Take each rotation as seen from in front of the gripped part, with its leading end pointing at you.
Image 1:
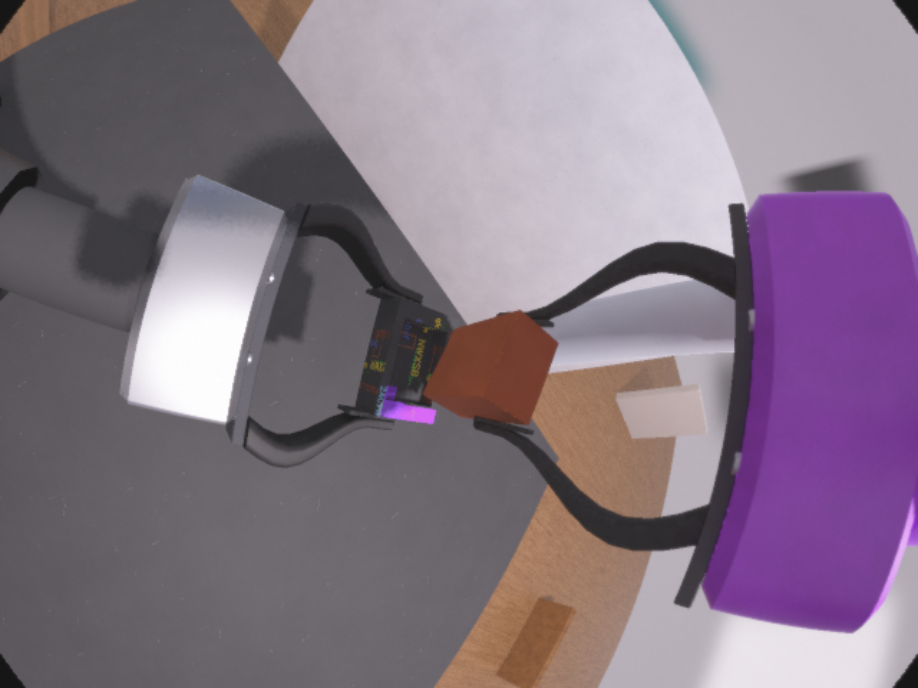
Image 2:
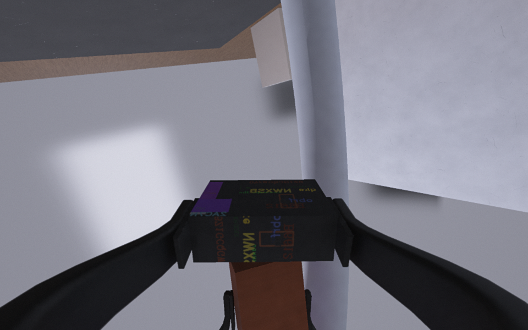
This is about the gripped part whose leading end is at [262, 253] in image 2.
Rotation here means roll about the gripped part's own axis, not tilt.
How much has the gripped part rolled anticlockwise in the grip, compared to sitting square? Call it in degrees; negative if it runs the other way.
18
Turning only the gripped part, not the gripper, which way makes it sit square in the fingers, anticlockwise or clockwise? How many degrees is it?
clockwise, 18 degrees
